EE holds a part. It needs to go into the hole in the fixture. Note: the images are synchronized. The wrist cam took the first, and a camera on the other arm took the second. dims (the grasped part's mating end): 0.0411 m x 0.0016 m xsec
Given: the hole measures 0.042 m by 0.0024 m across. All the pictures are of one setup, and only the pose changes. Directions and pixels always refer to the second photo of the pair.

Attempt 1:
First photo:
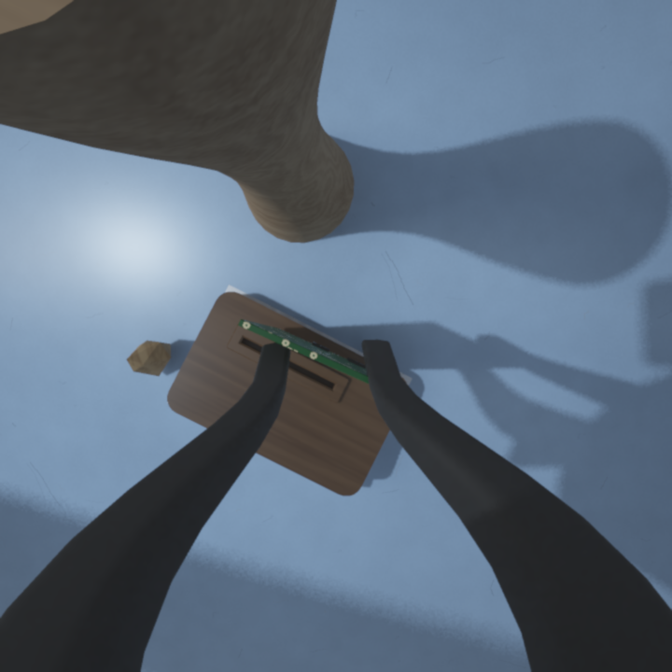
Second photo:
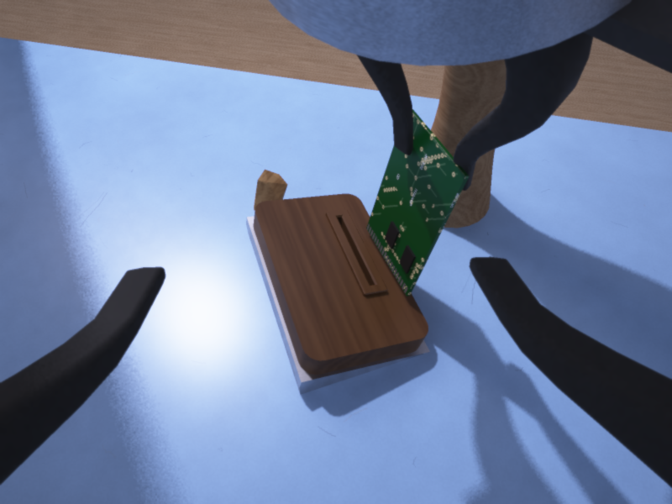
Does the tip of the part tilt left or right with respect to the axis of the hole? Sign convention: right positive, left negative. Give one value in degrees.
1

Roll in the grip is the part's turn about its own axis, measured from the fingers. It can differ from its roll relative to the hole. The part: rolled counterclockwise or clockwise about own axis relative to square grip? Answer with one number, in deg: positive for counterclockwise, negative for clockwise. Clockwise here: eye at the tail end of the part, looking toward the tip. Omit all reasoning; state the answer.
-26

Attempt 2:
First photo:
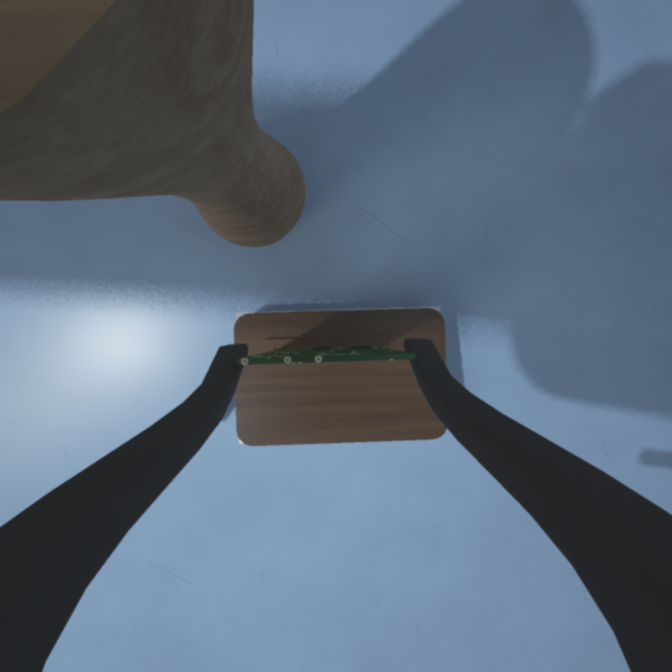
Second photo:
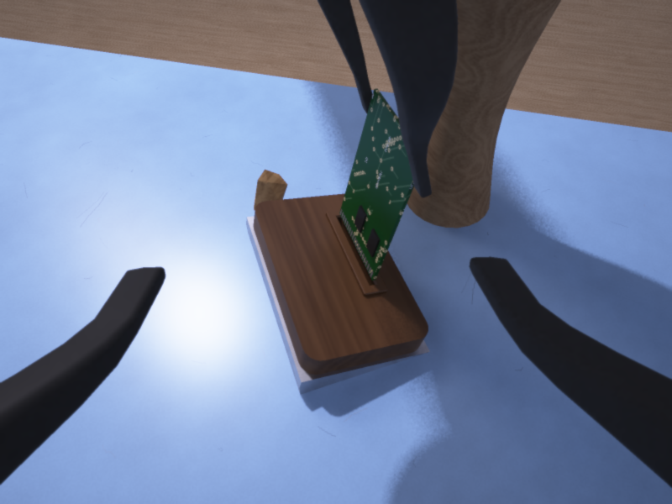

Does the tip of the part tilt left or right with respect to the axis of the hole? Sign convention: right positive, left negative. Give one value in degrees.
0

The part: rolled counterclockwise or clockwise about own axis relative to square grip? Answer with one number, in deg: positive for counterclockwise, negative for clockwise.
0

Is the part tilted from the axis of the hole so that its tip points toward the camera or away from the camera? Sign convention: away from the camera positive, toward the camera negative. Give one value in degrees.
0

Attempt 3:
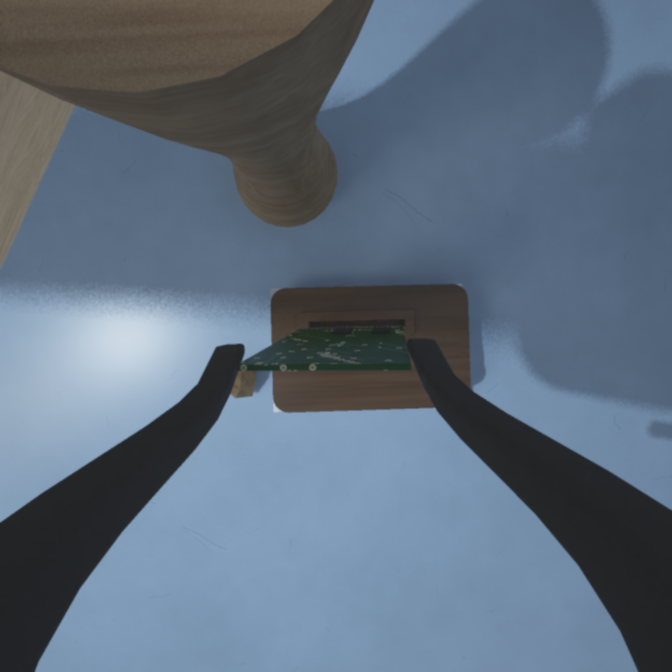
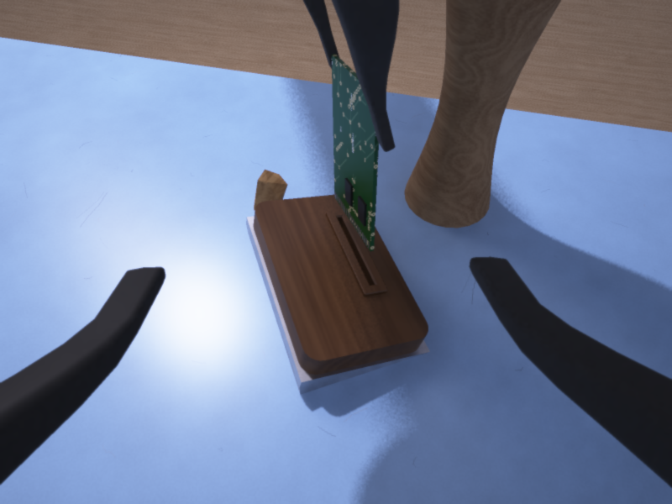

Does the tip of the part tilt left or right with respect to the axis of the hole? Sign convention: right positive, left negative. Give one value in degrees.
13

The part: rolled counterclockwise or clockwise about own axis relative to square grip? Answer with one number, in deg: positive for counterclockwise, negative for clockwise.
1

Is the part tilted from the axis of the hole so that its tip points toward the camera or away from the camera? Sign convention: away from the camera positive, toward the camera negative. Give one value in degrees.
-3
